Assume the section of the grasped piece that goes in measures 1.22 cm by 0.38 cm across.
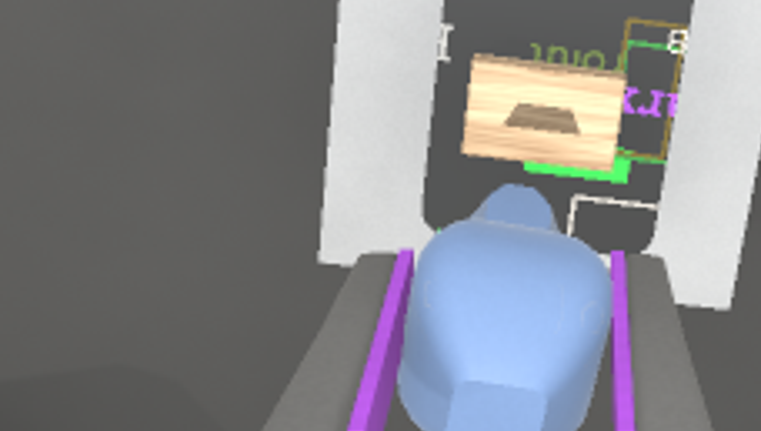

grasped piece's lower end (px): (519, 191)
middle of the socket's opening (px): (543, 118)
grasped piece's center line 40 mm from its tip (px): (499, 385)
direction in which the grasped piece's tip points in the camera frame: [-0.01, -0.41, 0.91]
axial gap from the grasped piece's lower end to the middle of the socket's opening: 28 mm
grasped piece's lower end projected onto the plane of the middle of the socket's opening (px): (528, 115)
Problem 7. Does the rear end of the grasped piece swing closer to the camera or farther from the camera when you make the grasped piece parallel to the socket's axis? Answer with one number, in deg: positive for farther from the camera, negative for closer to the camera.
-7
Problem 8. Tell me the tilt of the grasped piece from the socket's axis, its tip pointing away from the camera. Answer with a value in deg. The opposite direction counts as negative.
-7
